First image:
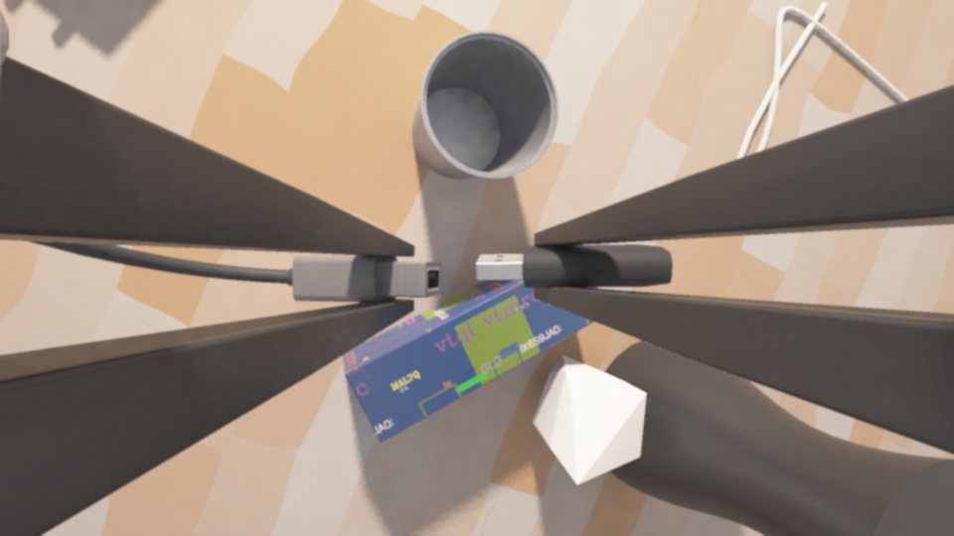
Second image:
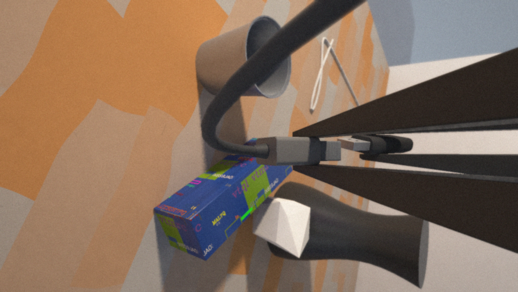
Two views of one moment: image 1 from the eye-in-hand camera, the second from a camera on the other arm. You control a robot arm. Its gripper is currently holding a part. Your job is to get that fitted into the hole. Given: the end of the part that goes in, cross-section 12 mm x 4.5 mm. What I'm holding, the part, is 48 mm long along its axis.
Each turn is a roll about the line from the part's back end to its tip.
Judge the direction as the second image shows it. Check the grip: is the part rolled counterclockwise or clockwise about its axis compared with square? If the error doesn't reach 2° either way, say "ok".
clockwise
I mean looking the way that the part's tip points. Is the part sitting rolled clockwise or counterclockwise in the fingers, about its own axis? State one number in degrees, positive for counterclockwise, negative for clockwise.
12
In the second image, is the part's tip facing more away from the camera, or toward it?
toward
